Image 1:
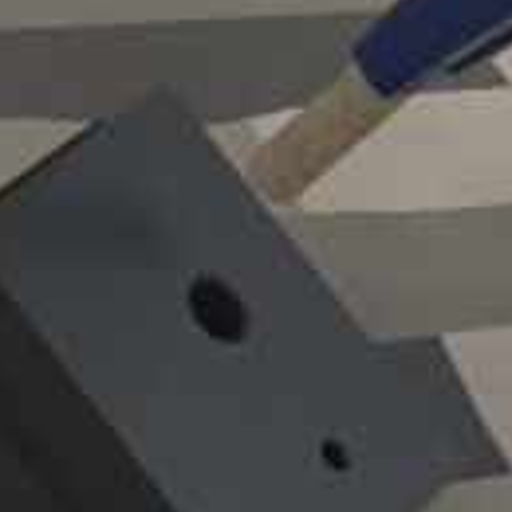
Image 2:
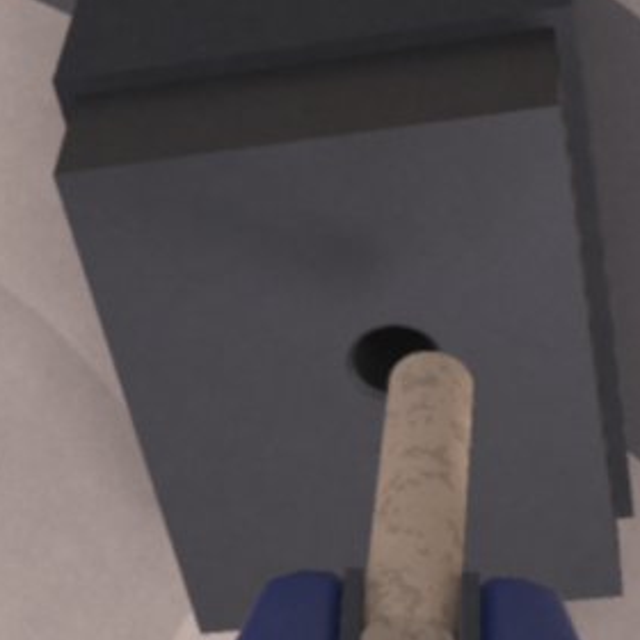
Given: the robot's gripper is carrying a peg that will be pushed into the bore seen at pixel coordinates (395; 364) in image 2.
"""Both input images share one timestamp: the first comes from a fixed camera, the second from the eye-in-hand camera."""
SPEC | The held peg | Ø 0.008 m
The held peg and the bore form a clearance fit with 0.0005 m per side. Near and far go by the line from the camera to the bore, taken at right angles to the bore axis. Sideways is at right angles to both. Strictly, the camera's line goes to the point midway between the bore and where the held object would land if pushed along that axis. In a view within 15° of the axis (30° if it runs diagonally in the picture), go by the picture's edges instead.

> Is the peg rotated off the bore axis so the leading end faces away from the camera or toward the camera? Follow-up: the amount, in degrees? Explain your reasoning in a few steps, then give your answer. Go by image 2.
If it were straight, the peg would be seen about 39° from end-on
It's seen about 36° from end-on
Its back end leans 39 - 36 = 3° toward the camera, so its leading end points away from the camera
=> 3 deg away
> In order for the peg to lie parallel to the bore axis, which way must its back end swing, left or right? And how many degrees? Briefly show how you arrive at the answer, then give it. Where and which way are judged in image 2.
Leading end at (430, 385)
30 mm back along its center line: (412, 592)
If it were straight, that would be at (425, 607)
The difference has a component of 13.8 px left
At about 11.87 px/mm, that's 13.8 / 11.87 = 1.2 mm
Its back end leans asin(1.2 / 30) = 2° that way, so its leading end points right
=> 2 deg right
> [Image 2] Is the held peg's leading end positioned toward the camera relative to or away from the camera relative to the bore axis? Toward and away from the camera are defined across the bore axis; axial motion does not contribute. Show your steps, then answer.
Image 2: leading end at (430, 385), bore at (395, 364)
Image 1: leading end at (272, 178), bore at (219, 308)
Let g be the gap along the axis, d the offset away from image 2's camera, and s the offset to the right in image 2
s ≈ 3.7 mm
In image 2 it looks 1.9 mm out along the axis: 0.62 g + 0.79 d - 0.01 s = 1.9
In image 1 it looks 15.6 mm out along the axis: 0.75 g - 0.09 d + 0.66 s = 15.6
Solving: g = 16.3 mm, d = -10.3 mm
=> Toward
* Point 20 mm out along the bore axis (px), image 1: (314, 240)
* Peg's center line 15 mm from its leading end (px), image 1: (338, 118)
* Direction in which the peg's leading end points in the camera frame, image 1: [-0.46, 0.55, 0.70]
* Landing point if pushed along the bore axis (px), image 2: (433, 285)
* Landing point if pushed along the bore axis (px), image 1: (196, 234)
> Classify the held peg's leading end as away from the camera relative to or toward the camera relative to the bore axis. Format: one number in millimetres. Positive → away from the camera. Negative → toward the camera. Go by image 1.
5.2
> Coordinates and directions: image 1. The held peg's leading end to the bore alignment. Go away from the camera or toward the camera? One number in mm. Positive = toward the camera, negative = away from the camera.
5.2
